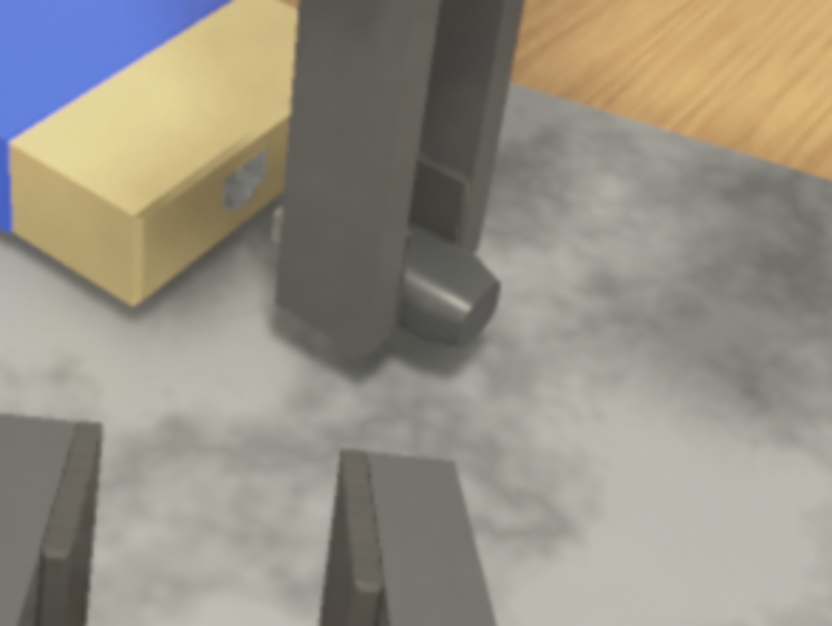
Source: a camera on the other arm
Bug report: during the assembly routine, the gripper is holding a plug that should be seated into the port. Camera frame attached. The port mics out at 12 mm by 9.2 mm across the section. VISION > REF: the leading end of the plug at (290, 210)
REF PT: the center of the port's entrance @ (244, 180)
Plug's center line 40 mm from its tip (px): (469, 309)
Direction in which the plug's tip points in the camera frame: [-0.77, -0.42, 0.48]
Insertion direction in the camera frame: [-0.77, -0.42, 0.48]
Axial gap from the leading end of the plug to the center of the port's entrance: 11 mm
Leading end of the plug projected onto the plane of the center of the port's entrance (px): (245, 186)
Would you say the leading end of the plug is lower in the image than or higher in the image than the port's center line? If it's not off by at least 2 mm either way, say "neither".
neither
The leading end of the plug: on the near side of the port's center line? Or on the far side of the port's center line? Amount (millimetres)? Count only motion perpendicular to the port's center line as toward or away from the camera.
Far side, 2 mm
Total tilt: 0 degrees
